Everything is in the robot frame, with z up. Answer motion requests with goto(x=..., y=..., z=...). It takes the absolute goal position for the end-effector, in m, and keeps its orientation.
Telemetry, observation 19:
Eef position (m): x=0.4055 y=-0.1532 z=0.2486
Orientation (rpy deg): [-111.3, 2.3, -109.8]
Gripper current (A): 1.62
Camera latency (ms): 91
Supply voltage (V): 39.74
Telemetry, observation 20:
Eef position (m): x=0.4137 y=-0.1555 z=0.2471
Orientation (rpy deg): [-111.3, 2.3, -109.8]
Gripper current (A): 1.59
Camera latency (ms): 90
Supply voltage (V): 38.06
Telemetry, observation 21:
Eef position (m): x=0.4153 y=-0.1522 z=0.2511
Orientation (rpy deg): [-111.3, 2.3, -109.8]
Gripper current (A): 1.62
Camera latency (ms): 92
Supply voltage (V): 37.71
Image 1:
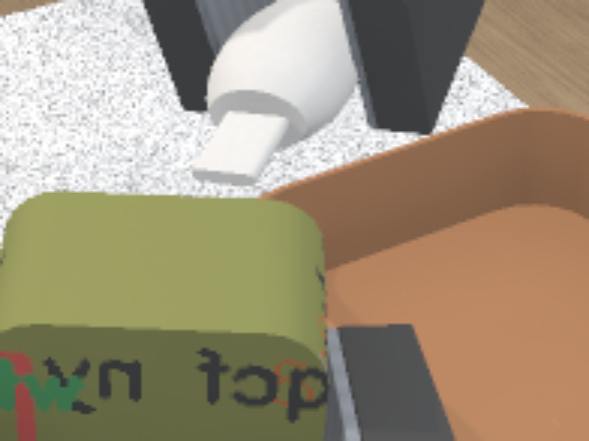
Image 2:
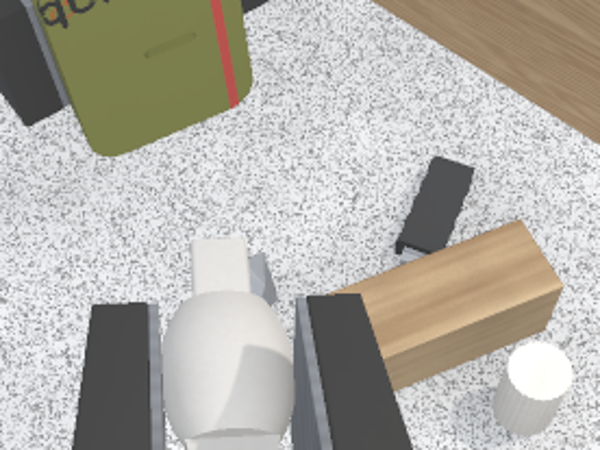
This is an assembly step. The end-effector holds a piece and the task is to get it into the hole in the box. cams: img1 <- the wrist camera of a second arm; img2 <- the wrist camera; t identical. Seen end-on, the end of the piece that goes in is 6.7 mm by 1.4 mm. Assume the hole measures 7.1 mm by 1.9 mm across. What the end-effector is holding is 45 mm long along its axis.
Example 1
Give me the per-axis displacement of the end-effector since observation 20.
x=0.0016 y=0.0033 z=0.0040
